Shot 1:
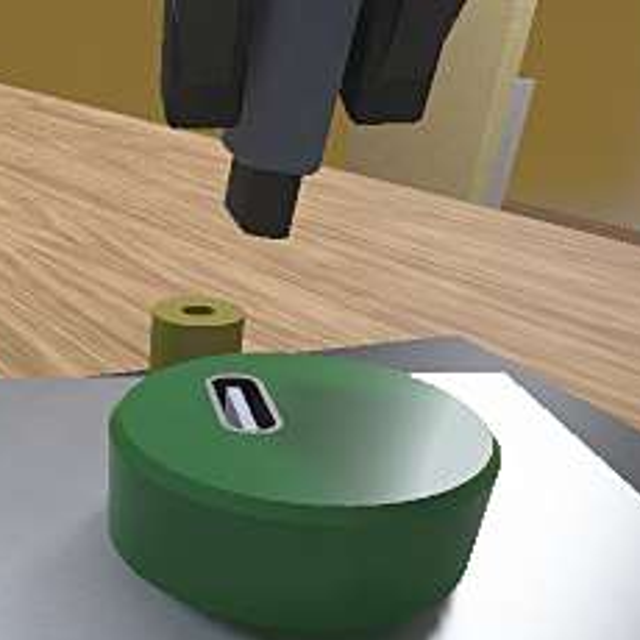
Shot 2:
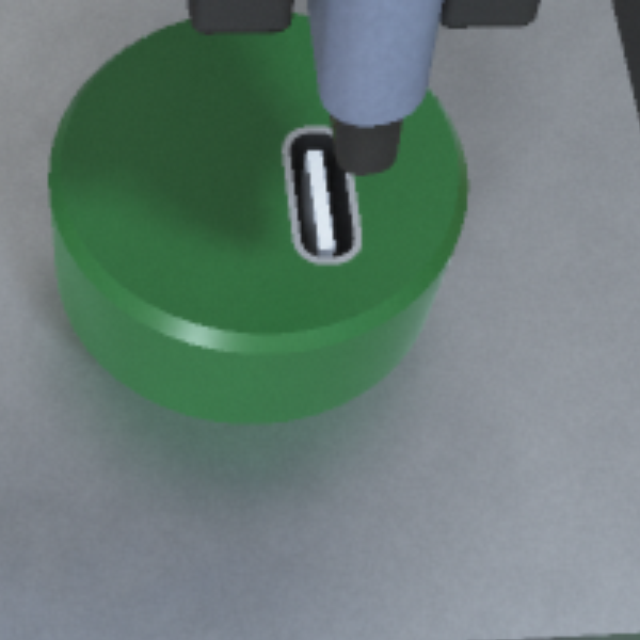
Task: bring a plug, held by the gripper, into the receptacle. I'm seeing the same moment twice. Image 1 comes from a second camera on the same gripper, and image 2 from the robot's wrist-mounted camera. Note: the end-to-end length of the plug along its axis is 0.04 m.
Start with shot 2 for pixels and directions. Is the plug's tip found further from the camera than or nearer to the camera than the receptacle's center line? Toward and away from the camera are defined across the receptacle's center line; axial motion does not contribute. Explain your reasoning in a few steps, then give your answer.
Shot 2: lower end at [358, 103], receptacle at [321, 194]
Shot 1: lower end at [254, 221], receptacle at [242, 402]
Let g be the gap along the axis, d the offset away from shot 2's camera, and s the offset to the right in shot 2
s ≈ 1.7 mm
In shot 2 it looks 8.6 mm out along the axis: 0.68 g + 0.73 d - 0.01 s = 8.6
In shot 1 it looks 22.2 mm out along the axis: 0.93 g - 0.37 d + 0.03 s = 22.2
Solving: g = 20.8 mm, d = -7.6 mm
Final answer: nearer

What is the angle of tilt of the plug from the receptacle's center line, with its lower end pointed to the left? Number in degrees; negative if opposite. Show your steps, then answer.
Lower end at [358, 103]
10 mm back along its center line: [368, 15]
If it were straight, that would be at [380, 13]
The difference has a component of 11.5 px to the left
At about 10.88 px/mm, that's 11.5 / 10.88 = 1.1 mm
Its tail end leans asin(1.1 / 10) = 6° that way, so its lower end points to the right
Final answer: -6
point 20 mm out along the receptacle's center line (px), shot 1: [260, 243]
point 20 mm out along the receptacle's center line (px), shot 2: [353, 48]
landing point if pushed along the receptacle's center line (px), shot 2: [323, 249]
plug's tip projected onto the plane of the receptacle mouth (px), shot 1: [236, 380]

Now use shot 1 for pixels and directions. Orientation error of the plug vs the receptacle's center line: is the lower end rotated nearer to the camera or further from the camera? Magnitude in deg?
nearer, 1°
